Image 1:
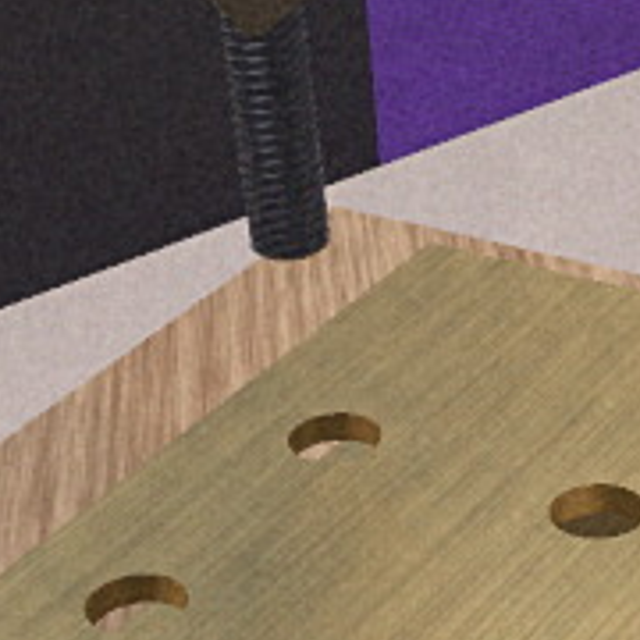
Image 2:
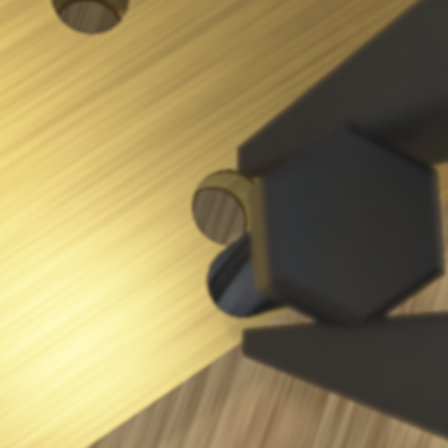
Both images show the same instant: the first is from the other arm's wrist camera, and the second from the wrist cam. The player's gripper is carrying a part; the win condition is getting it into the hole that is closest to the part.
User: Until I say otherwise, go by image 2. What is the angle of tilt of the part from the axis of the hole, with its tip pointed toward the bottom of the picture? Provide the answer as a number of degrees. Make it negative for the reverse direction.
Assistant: +2

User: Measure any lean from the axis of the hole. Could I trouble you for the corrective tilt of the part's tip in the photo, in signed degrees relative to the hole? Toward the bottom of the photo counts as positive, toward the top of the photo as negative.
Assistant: -2°

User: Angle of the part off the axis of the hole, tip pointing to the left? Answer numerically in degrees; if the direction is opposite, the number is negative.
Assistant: +1

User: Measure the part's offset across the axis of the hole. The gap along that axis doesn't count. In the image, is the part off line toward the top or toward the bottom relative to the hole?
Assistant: Toward the bottom
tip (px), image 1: (291, 243)
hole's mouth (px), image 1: (334, 437)
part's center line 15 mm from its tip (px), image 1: (272, 100)
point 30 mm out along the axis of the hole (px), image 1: (304, 154)
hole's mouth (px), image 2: (229, 207)
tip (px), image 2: (241, 282)
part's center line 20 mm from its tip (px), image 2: (280, 263)
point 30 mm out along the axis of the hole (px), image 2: (273, 169)
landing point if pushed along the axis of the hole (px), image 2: (221, 289)
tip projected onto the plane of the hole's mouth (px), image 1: (307, 390)
